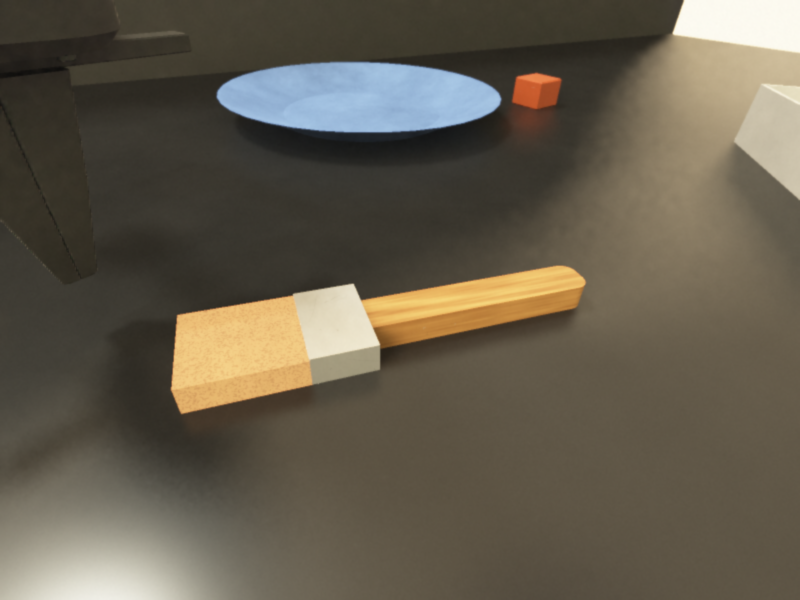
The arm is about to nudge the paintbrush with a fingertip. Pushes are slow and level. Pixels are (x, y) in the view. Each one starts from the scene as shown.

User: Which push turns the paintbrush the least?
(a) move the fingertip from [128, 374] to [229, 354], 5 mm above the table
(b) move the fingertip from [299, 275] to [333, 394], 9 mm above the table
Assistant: (a)

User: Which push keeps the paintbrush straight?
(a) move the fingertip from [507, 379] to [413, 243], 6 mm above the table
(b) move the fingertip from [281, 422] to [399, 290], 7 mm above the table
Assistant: (b)

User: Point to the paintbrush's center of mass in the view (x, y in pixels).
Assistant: [367, 324]

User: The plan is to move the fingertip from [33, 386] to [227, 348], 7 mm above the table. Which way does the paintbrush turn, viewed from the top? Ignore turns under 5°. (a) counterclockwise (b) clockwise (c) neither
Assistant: c

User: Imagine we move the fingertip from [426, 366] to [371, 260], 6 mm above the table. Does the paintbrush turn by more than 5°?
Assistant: Yes

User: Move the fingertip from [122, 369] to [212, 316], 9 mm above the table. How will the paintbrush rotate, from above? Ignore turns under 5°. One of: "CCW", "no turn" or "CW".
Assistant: CW

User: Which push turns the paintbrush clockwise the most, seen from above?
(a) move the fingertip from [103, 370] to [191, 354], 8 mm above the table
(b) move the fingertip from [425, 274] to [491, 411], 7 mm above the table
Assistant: (b)

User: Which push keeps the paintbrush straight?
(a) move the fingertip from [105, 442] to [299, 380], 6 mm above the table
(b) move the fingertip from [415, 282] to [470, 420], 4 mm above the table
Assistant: (a)

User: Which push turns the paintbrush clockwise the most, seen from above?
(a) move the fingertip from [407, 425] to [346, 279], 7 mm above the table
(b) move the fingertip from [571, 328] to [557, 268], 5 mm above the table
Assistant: (a)
